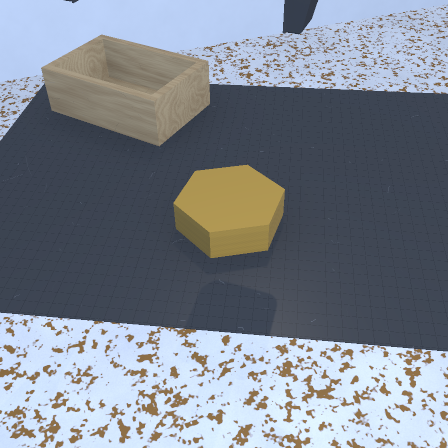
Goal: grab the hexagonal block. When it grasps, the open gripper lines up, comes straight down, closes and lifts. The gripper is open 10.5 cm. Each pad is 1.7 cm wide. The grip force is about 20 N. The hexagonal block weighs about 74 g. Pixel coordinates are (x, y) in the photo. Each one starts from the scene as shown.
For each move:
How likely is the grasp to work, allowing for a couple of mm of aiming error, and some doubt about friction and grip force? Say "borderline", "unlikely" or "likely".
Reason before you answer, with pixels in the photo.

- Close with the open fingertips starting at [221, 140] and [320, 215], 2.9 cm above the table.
Way in: clear.
Between the pads: nothing. They close 0.7 cm short of it.
Answer: unlikely

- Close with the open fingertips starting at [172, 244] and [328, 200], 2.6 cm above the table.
Way in: clear.
Between the pads: nothing. They close 0.3 cm short of it.
Answer: unlikely

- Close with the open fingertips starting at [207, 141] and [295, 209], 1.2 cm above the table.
Way in: clear.
The fingers overlap it by 1.1 cm from their tips.
They only catch its edge, so the first finger pushes it aside.
Answer: unlikely

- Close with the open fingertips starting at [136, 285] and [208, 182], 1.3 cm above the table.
Way in: a finger hits the hexagonal block at [218, 173].
Answer: unlikely

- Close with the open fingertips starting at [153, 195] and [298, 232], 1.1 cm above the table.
Way in: clear.
The fingers overlap it by 1.1 cm from their tips.
Width at the pads: 6.5 cm
Once gripped, the pads press on it head-on.
Weight: about 74 g
Center of mass: [230, 209], 0.5 cm horizontally from the middle of where it's gripped
The pads can hold that.
Answer: likely

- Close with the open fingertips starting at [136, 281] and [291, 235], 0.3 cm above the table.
Way in: clear.
The fingers overlap it by 1.9 cm from their tips.
They meet a corner or a slope.
That's too steep for friction to hold.
Answer: unlikely

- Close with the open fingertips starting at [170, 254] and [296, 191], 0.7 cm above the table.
Way in: clear.
The fingers overlap it by 1.6 cm from their tips.
Width at the pads: 6.5 cm
Once gripped, the pads press on it head-on.
Weight: about 74 g
Center of mass: [230, 209], 0.8 cm horizontally from the middle of where it's gripped
The pads can hold that.
Answer: likely

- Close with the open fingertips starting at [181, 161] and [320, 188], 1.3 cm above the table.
Way in: clear.
The fingers overlap it by 1.0 cm from their tips.
They meet a corner or a slope.
That's too steep for friction to hold.
Answer: unlikely
